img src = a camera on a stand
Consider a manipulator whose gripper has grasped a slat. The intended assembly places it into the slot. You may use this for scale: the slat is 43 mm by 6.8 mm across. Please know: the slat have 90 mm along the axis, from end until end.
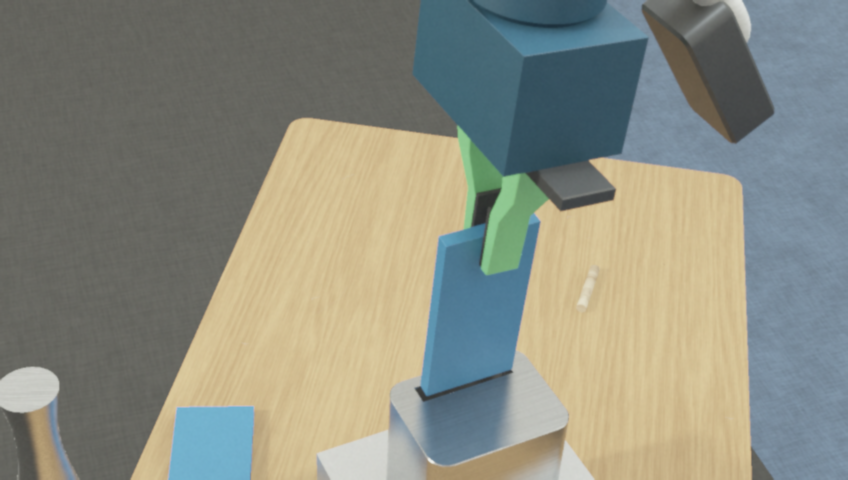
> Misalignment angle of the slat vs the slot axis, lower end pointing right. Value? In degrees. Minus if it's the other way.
-2.4
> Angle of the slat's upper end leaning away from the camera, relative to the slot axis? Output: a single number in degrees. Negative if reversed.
-3.0
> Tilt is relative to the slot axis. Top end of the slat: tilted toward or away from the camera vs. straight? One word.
toward
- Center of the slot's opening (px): (464, 380)
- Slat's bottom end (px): (466, 377)
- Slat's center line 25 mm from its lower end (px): (472, 339)
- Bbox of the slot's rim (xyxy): [414, 359, 512, 401]
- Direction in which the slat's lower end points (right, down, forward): [-0.08, 0.73, 0.68]
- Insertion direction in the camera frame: [-0.05, 0.77, 0.64]
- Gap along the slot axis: 1.5 mm
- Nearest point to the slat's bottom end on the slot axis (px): (464, 377)
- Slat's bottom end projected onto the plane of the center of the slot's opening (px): (466, 379)
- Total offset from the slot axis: 1.1 mm
